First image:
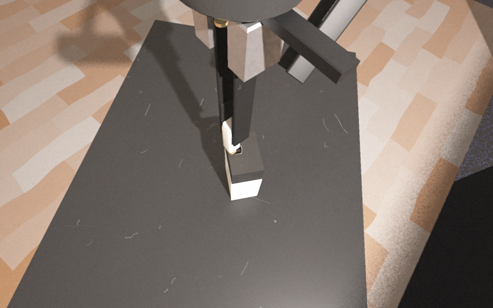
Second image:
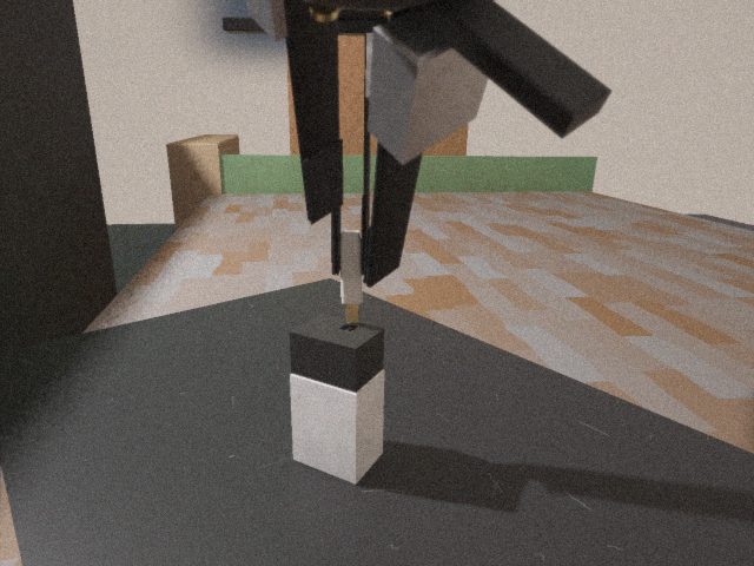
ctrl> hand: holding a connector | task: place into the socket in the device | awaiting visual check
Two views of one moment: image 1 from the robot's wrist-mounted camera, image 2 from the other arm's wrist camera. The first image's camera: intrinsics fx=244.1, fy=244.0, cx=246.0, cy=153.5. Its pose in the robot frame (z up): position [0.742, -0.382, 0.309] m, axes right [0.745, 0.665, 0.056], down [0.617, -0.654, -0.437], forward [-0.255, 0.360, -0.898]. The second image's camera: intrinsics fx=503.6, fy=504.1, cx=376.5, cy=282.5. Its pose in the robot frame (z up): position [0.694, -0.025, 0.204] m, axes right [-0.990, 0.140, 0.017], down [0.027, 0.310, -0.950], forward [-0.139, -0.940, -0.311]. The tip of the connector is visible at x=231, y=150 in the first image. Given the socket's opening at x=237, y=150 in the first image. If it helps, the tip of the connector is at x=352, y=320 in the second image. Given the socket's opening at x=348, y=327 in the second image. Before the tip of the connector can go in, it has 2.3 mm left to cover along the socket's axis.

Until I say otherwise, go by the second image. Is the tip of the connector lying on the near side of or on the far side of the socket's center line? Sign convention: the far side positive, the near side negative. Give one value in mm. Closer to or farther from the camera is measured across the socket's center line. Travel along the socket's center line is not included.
5.6

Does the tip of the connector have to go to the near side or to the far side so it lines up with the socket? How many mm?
5.6 mm to the near side

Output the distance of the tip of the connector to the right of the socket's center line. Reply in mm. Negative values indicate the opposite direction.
2.4

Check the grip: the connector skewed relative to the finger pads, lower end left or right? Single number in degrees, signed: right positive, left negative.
2

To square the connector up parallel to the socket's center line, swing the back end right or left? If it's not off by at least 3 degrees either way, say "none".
none

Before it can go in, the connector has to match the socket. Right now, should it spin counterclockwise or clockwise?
clockwise

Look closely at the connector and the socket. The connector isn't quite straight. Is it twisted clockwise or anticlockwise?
anticlockwise
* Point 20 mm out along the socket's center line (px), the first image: x=237, y=140
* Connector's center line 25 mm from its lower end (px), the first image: x=231, y=139
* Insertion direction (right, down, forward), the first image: [-0.06, 0.44, 0.90]
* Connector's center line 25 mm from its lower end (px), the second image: x=351, y=279
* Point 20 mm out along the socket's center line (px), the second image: x=348, y=295
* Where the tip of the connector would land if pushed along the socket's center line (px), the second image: x=352, y=324
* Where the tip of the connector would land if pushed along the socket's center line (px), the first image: x=231, y=151
